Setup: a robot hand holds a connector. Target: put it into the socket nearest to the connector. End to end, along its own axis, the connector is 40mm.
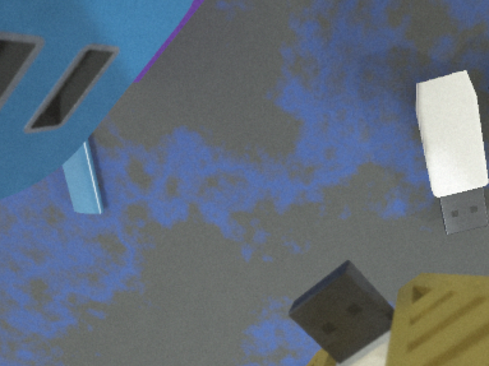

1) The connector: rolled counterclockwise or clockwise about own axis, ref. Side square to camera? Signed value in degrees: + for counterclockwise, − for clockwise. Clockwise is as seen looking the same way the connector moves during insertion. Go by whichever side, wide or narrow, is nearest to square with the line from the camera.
25
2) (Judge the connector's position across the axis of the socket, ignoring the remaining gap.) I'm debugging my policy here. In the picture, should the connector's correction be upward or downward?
Downward
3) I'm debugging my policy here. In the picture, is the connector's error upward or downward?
Upward
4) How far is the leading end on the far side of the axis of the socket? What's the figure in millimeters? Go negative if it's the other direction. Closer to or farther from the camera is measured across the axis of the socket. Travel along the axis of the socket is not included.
1.9
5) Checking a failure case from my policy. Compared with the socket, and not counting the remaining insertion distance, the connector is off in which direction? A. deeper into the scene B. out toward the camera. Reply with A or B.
A
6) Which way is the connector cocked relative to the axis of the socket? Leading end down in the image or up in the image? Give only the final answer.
up
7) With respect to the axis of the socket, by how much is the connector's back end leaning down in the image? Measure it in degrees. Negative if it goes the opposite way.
2
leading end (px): x=317, y=286
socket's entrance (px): x=72, y=89
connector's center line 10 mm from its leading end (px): x=360, y=330
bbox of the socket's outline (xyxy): [28, 48, 115, 128]
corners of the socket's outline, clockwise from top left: x=87, y=48, x=115, y=51, x=59, y=124, x=28, y=128
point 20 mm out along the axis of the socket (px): x=208, y=217
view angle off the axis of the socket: 68°
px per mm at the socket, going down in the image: 8.8
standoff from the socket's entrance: 37.5 mm
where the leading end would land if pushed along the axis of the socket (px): x=101, y=76
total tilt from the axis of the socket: 2°
